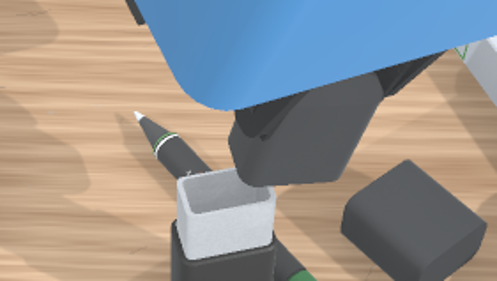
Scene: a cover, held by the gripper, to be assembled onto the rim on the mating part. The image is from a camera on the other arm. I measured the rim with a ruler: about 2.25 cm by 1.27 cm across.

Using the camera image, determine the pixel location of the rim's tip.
(226, 189)
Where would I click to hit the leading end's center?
(284, 156)
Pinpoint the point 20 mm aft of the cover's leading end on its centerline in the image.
(308, 104)
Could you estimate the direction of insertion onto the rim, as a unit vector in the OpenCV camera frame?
[-0.03, 0.62, 0.79]
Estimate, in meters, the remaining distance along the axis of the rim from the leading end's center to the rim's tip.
0.0030 m
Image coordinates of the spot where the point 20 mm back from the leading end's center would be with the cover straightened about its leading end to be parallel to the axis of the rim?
(291, 99)
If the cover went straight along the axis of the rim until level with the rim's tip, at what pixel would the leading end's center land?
(283, 164)
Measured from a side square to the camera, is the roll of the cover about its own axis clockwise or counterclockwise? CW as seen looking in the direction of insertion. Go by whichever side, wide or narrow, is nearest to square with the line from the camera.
counterclockwise
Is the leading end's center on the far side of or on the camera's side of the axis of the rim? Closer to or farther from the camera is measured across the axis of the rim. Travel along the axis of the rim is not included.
far side
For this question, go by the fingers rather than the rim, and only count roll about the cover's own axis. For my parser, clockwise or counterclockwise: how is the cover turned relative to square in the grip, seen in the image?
clockwise
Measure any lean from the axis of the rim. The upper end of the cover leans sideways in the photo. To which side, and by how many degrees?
Right, 12°
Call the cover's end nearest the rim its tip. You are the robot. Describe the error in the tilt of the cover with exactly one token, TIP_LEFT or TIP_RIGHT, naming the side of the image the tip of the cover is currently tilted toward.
TIP_LEFT
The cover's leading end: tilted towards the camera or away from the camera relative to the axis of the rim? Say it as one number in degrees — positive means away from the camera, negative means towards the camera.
+1
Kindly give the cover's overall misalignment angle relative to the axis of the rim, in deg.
12°
